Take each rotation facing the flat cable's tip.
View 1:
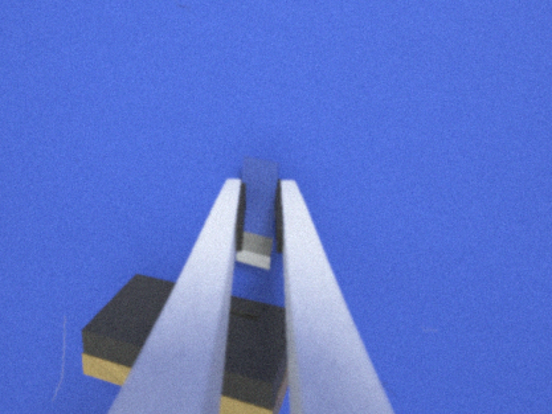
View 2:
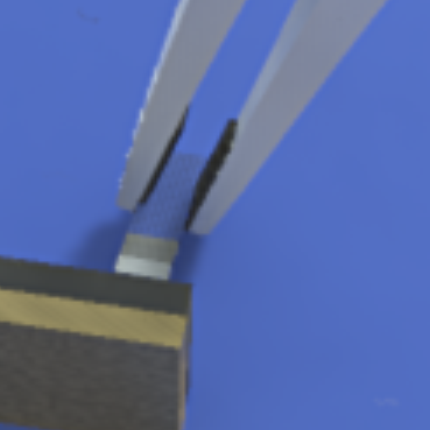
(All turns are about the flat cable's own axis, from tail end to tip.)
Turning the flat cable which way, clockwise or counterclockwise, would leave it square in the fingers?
clockwise
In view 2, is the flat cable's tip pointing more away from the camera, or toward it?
toward
